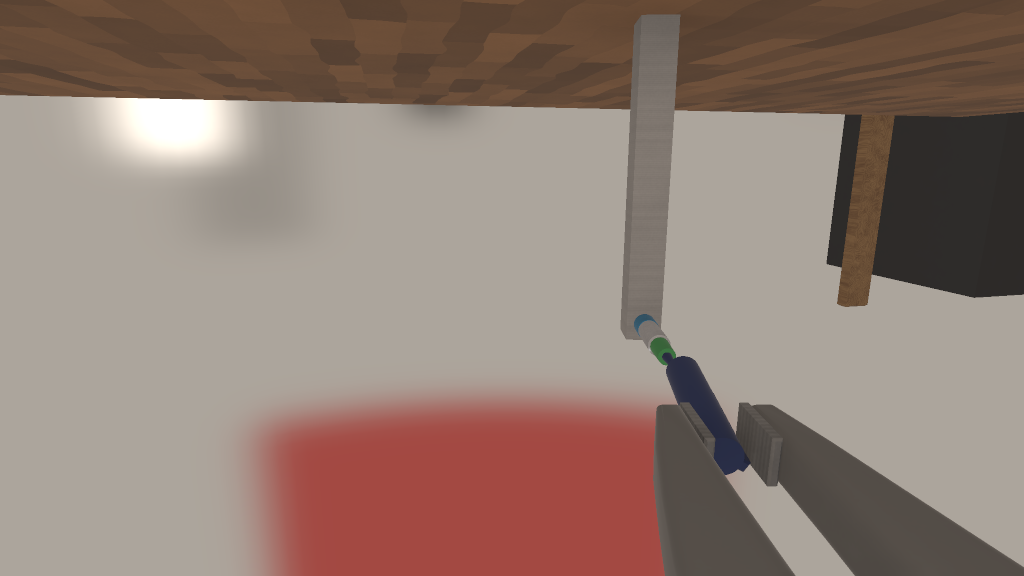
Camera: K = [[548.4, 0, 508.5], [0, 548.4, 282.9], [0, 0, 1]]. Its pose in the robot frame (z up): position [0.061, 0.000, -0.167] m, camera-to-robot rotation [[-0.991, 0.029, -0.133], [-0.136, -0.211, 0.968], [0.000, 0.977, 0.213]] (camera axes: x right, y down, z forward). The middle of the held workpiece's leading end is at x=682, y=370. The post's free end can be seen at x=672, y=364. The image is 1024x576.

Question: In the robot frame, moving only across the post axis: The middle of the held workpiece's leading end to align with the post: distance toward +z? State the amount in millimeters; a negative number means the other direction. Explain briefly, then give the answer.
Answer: Move to the right ≈ 1.0 mm, along [-0.98, -0.18, 0.00]
Move toward the bottom of the picture ≈ 3.7 mm, along [0.00, 0.00, 1.00]
z: 1.0 × 0.0 + 3.7 × 1.0 = 3.7 mm
Answer: +3.7
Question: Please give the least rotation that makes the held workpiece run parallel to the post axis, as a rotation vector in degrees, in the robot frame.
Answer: [5, 1, -3]
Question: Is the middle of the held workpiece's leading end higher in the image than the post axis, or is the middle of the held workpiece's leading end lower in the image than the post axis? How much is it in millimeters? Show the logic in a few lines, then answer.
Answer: Leading end at x=682, y=370, post at x=672, y=364
Gap along the axis ≈ 14.4 mm
Pushed straight on, it lands at x=670, y=353
Its miss has a component of 11.2 px toward the top of the picture
Scale that way ≈ 3.02 px/mm
Offset = 11.2 / 3.02 = 3.7 mm
Answer: Higher, 3.7 mm
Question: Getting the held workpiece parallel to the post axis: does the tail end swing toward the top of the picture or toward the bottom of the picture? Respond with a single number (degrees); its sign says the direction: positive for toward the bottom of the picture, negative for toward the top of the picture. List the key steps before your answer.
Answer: Leading end at x=682, y=370
30 mm back along its center line: x=708, y=426
If it were straight, that would be at x=716, y=417
The difference has a component of 9.6 px toward the bottom of the picture
At about 3.94 px/mm, that's 9.6 / 3.94 = 2.4 mm
Its tail end leans asin(2.4 / 30) = 5° that way, so its leading end points toward the top of the picture
Answer: -5
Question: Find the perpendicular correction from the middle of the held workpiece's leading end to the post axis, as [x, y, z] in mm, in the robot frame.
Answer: [-1.0, -0.2, 3.7]
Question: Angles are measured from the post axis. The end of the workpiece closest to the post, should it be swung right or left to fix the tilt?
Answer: It should be swung left.
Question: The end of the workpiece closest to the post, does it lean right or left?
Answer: It leans right.
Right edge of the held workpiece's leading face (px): x=699, y=371
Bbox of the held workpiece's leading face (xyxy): [665, 355, 699, 385]
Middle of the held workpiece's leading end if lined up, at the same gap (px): x=684, y=382
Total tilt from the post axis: 6 deg
